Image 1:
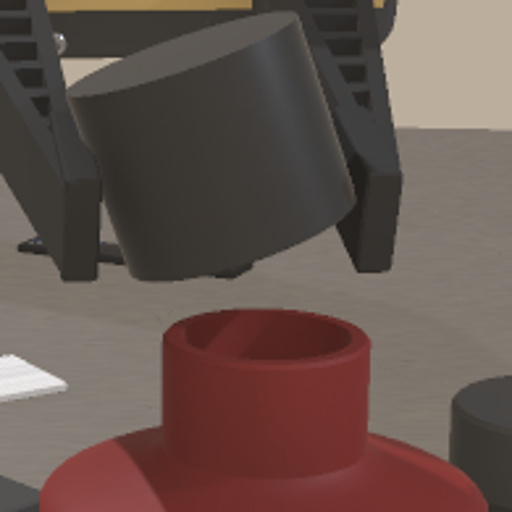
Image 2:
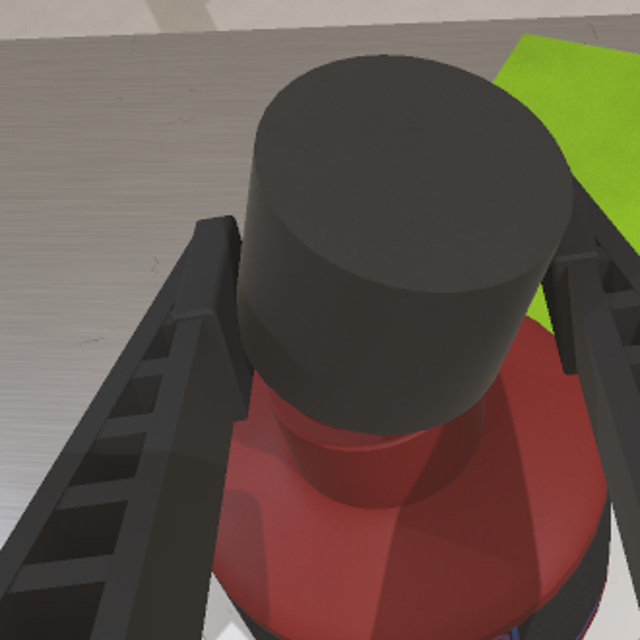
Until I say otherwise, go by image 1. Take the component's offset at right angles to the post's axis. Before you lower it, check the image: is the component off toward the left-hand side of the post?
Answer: Yes
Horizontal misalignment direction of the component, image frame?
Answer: left
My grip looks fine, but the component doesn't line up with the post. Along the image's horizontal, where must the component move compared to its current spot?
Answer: To the right of it.
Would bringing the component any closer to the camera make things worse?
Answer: No
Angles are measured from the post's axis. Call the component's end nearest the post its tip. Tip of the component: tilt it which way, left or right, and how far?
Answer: 19.3° to the left
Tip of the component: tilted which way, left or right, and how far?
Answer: 19.3° to the right
